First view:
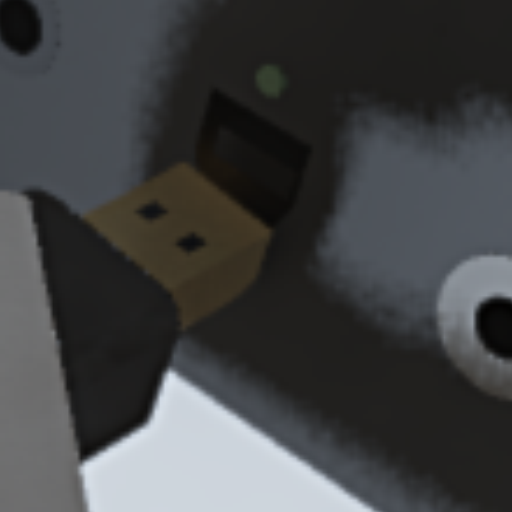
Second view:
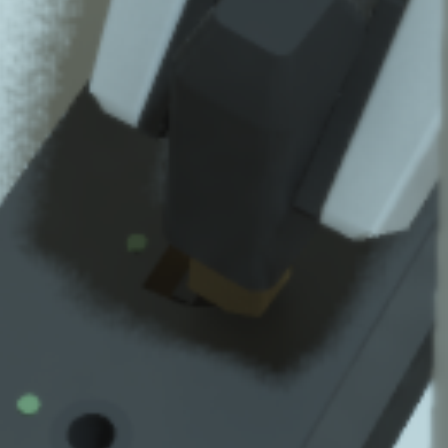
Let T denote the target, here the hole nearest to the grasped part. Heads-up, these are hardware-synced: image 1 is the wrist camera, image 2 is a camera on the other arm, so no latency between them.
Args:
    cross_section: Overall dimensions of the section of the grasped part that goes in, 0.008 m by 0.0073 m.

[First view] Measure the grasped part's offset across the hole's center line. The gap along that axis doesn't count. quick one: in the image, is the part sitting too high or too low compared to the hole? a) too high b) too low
b
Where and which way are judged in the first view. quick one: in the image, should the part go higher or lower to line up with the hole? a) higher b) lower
a
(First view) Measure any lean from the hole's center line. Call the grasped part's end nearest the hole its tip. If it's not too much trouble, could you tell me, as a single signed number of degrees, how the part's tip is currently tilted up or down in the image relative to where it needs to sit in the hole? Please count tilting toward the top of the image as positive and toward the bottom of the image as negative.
+2°
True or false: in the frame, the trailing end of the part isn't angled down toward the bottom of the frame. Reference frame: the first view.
False
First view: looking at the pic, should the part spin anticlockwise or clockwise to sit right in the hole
anticlockwise
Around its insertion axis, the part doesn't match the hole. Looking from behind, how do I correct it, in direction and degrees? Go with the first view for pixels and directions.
Counter-clockwise by 5°
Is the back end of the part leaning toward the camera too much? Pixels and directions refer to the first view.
No
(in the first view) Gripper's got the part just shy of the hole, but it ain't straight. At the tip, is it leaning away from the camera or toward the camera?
Toward
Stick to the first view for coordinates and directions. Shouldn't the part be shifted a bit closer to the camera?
Yes
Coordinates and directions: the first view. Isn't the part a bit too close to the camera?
No
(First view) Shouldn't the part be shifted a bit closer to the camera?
Yes
